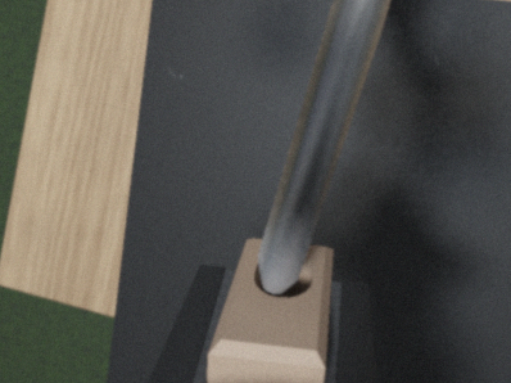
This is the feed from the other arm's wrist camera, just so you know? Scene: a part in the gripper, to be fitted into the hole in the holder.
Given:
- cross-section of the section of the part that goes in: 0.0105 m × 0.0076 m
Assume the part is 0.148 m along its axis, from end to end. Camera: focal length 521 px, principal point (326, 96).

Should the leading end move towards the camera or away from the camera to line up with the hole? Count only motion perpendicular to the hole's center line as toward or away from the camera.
away
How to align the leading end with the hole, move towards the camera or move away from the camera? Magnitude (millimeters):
7 mm away
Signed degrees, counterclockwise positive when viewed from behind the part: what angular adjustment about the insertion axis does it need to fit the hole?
-20
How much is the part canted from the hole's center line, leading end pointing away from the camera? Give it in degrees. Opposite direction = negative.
+1
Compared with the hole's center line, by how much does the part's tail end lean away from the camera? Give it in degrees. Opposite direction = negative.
-1
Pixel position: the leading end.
(273, 281)
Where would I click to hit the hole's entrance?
(284, 272)
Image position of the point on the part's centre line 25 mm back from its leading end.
(308, 171)
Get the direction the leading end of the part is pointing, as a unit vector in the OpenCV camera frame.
[-0.28, 0.90, 0.33]
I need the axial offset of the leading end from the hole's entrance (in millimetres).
3
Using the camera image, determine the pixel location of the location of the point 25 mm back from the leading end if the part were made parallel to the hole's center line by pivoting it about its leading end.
(282, 166)
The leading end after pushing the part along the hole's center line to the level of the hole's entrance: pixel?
(272, 294)
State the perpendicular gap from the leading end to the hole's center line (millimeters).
7
